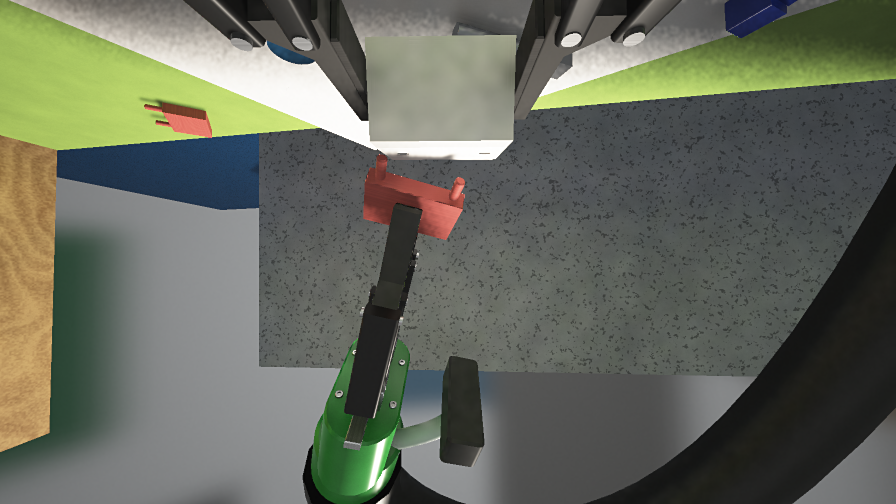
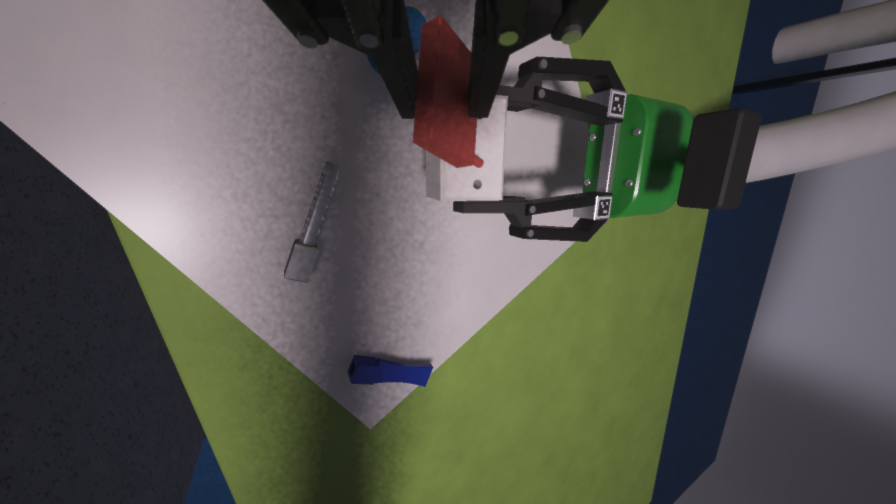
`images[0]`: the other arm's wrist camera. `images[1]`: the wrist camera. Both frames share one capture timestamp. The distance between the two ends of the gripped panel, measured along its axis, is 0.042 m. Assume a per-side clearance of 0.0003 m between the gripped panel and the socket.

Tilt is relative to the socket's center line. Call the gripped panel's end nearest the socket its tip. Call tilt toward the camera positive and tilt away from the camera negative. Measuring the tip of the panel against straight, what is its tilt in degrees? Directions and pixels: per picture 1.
+54°
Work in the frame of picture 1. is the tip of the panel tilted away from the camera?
no
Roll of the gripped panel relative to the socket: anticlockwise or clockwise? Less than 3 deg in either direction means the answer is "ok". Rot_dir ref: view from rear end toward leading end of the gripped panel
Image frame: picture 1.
ok
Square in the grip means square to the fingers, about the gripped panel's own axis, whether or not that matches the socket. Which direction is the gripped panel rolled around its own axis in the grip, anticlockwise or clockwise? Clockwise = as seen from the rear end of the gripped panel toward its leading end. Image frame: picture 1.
Clockwise
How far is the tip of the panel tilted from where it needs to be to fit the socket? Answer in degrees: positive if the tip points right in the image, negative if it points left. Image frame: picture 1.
+13°
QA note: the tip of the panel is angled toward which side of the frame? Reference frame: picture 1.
Right
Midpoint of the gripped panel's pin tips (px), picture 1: (422, 169)
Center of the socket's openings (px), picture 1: (443, 153)
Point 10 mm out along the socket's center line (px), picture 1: (443, 179)
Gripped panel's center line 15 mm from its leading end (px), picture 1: (416, 191)
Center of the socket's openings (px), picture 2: (478, 150)
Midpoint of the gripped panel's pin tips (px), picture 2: (482, 129)
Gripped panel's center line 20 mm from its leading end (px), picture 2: (459, 108)
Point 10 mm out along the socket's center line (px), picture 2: (486, 148)
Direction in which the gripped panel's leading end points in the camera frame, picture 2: [0.57, 0.09, 0.82]
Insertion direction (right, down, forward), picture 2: [-0.28, -0.24, 0.93]
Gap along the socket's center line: 6.0 mm
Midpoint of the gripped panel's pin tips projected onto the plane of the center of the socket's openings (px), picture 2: (477, 130)
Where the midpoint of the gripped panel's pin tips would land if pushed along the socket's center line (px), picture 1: (422, 154)
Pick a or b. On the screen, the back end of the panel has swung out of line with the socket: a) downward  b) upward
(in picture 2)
b
